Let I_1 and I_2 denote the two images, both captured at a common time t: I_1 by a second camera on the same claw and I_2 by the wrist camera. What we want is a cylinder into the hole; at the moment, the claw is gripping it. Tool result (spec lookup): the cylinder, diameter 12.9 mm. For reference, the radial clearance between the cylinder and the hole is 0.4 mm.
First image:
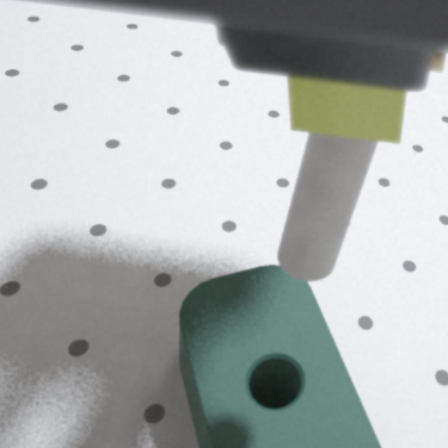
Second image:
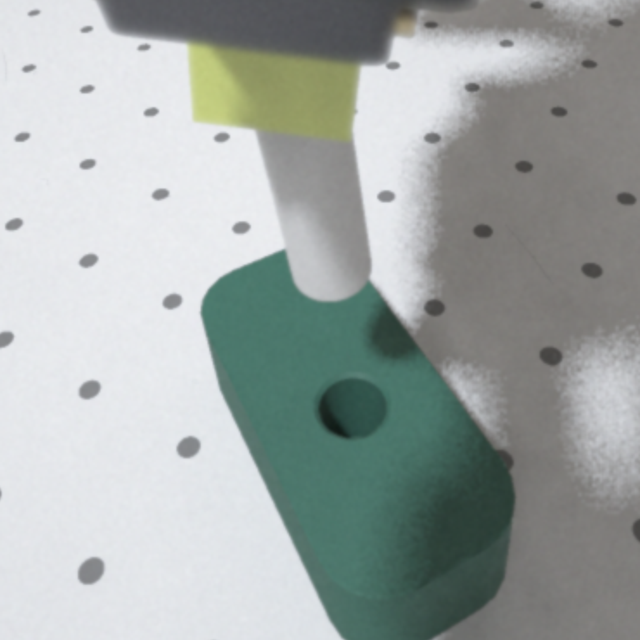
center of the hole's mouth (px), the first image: [275, 381]
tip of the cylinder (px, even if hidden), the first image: [305, 262]
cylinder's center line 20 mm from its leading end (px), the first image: [325, 195]
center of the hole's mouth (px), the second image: [352, 404]
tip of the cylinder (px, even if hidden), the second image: [333, 272]
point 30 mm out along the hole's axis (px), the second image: [343, 307]
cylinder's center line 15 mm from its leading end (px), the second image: [321, 212]
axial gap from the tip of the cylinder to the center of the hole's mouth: 45.1 mm
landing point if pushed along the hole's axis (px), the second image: [348, 428]
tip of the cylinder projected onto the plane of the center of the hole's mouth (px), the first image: [281, 362]
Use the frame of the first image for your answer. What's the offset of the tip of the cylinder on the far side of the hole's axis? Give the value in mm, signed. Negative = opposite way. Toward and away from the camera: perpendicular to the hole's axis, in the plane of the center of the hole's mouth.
5.3
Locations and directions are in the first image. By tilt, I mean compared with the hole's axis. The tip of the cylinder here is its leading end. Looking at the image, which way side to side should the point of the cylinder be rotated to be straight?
Right
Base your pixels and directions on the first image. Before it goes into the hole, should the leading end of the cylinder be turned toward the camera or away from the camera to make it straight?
away
